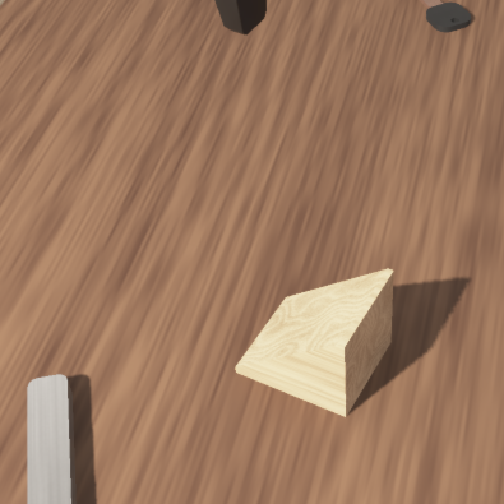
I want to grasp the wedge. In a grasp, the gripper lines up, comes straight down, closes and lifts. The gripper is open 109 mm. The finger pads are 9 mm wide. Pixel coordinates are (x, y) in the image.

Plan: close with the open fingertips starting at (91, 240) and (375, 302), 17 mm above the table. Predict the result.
A finger hits the wedge on the way in.
